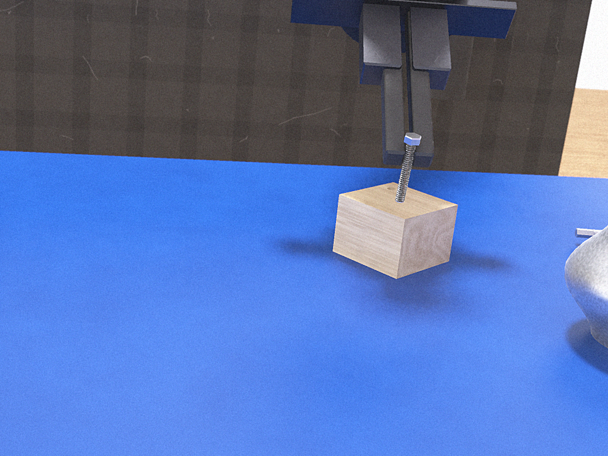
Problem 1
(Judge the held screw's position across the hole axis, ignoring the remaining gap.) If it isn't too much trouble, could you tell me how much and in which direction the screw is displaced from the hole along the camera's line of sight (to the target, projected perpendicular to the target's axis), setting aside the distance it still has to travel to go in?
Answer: 43 mm toward the camera
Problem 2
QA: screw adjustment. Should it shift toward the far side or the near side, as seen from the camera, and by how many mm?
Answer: Far side, 43 mm
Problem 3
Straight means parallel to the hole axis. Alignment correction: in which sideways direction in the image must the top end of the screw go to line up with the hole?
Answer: Left
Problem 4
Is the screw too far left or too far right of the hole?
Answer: right
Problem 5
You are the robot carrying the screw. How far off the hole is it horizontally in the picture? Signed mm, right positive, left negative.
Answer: +5 mm
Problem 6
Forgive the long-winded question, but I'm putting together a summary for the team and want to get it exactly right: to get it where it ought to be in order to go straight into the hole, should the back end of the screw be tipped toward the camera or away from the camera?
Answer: Away
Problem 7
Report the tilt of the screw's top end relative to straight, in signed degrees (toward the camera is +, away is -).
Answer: +9°
